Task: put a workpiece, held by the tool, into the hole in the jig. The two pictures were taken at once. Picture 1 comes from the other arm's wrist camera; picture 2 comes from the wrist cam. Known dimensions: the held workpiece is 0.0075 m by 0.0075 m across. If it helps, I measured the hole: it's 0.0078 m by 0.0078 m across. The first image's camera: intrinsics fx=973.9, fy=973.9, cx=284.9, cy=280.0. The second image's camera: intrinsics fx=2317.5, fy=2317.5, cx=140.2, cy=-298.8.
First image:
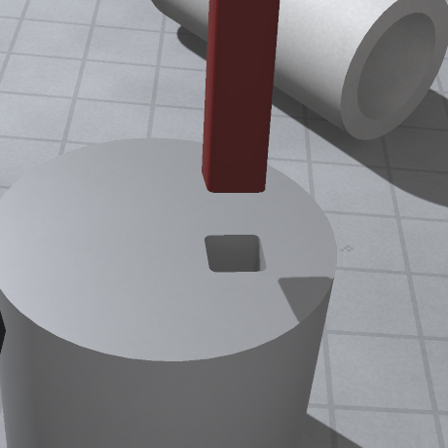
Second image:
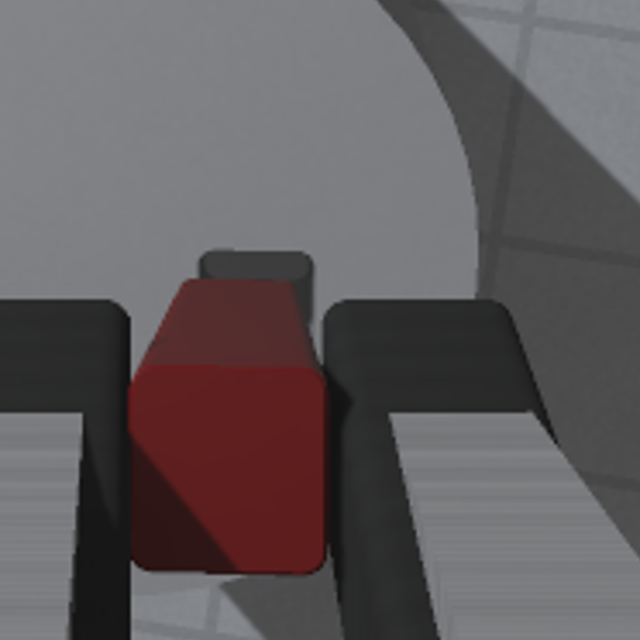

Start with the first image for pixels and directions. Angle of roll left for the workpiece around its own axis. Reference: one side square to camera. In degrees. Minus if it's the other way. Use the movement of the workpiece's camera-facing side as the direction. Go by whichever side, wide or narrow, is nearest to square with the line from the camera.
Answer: -10

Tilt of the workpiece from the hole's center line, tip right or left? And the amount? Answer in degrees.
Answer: 2 degrees right

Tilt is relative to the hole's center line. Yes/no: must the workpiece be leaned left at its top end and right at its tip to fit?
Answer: no

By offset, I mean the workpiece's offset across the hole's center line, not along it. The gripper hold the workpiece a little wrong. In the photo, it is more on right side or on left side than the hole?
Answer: Left side

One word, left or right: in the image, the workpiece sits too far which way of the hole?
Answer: left

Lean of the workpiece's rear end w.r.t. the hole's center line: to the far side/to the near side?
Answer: far side

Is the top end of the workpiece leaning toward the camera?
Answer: No

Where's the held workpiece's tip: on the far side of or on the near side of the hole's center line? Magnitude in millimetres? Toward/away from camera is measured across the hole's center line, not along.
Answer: 1 mm to the far side

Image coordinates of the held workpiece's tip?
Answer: x=232, y=181

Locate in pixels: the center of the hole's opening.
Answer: x=235, y=252

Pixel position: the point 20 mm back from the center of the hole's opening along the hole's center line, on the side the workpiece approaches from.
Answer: x=249, y=129

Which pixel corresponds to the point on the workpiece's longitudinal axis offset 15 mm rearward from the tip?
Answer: x=239, y=68

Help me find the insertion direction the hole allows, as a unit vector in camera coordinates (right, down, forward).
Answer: [-0.12, 0.74, 0.66]

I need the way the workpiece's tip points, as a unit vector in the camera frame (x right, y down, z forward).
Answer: [-0.08, 0.88, 0.47]

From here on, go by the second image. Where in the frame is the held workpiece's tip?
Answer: x=237, y=341

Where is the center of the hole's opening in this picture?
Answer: x=256, y=308

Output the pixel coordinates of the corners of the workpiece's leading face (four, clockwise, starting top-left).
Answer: x=178, y=278, x=298, y=280, x=298, y=405, x=176, y=402

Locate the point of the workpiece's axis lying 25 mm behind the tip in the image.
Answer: x=234, y=381

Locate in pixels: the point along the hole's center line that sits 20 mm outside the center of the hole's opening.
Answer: x=254, y=411

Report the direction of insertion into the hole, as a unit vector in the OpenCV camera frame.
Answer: [0.05, -0.04, 1.00]

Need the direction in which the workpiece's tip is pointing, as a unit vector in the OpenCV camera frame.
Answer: [0.05, 0.19, 0.98]

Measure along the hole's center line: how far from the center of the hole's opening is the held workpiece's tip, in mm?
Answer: 11 mm

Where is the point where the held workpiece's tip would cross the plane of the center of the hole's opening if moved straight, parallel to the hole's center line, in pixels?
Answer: x=239, y=288

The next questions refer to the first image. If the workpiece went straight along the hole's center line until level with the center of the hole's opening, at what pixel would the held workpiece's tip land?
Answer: x=226, y=246
